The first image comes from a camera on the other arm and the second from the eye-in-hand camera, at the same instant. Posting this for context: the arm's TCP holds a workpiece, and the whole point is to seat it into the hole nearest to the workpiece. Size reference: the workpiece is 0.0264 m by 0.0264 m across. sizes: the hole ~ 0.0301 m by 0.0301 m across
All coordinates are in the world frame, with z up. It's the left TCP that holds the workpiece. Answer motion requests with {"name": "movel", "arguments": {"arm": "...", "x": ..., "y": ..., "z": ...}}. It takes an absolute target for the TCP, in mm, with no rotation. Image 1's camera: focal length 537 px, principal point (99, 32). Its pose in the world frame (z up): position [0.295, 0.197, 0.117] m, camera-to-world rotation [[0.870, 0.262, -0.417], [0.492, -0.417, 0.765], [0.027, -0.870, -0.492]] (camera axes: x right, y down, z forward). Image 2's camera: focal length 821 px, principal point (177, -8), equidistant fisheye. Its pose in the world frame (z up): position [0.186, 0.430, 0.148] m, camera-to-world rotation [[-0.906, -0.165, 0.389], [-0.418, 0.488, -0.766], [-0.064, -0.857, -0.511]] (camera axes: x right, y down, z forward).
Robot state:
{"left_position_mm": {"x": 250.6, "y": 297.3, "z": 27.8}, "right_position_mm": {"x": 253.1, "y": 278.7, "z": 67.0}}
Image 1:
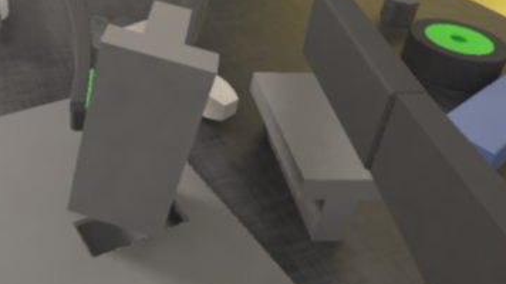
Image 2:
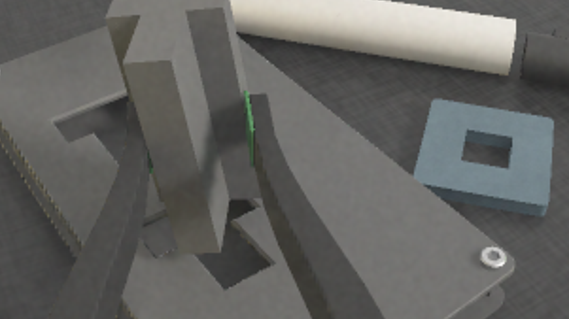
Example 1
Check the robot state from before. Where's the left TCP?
{"x": 250.6, "y": 297.3, "z": 27.8}
